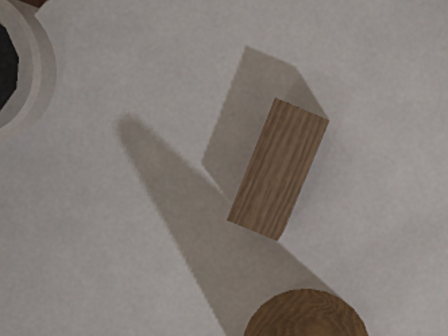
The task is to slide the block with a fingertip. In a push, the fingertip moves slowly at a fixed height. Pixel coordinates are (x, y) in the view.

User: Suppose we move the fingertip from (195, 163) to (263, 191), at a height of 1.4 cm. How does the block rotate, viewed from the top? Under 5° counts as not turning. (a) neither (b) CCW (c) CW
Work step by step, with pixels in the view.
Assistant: In the view, it goes mostly right.
The center of mass is at (279, 168).
The push's line passes below the center of mass.
Pushing right, below the center of mass, turns it counterclockwise.
Answer: b
